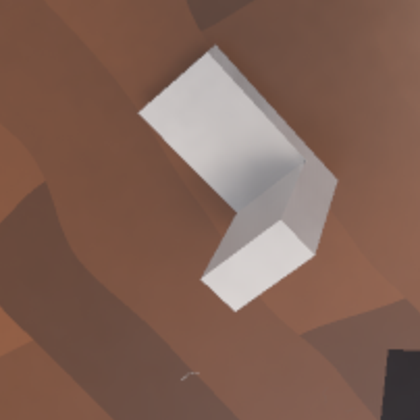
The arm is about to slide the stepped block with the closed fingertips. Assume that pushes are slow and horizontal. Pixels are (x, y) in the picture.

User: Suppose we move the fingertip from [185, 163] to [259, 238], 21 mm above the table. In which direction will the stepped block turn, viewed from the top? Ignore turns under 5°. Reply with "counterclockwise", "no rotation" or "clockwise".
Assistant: counterclockwise
